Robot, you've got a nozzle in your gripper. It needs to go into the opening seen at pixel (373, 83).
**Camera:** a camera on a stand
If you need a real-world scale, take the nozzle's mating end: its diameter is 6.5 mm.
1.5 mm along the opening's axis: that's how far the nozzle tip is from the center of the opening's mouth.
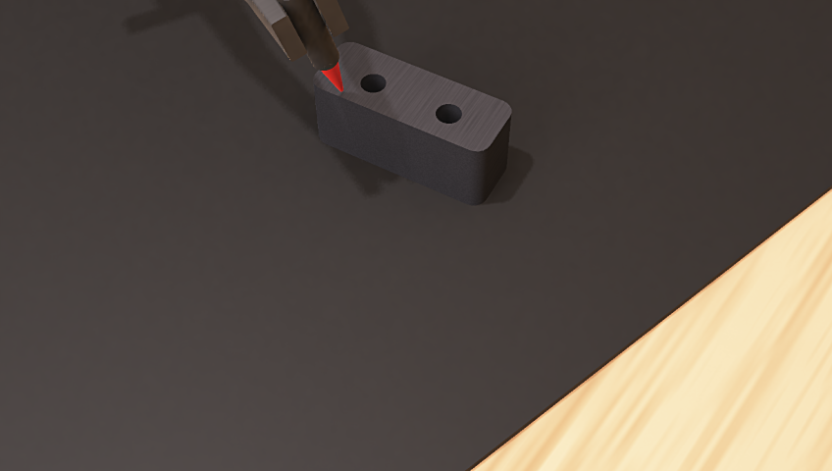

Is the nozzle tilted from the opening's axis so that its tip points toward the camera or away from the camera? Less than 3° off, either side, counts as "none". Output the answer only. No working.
away
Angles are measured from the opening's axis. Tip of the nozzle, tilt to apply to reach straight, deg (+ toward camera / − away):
15°
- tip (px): [341, 89]
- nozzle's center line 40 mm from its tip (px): [305, 18]
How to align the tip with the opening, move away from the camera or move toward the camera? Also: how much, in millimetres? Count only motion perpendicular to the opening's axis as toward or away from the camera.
away, 3.4 mm
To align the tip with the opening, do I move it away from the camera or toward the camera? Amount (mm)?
away, 3.4 mm
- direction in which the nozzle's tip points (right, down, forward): [0.17, 0.35, 0.92]
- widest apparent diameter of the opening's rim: 26 px
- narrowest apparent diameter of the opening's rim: 19 px
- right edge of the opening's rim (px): [386, 82]
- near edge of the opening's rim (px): [374, 92]
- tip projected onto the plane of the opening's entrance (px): [341, 93]
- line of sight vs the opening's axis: 44°
